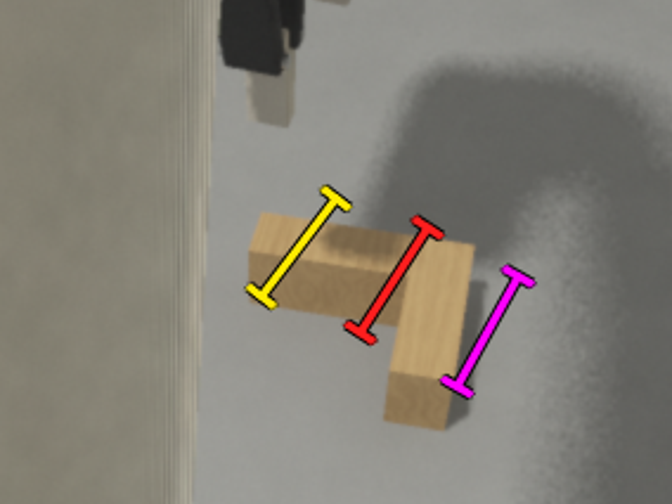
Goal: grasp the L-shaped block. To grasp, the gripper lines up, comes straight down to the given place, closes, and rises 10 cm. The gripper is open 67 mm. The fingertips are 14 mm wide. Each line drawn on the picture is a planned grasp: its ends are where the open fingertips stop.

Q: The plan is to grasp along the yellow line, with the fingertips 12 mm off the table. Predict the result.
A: It's held firmly, and lifts cleanly.
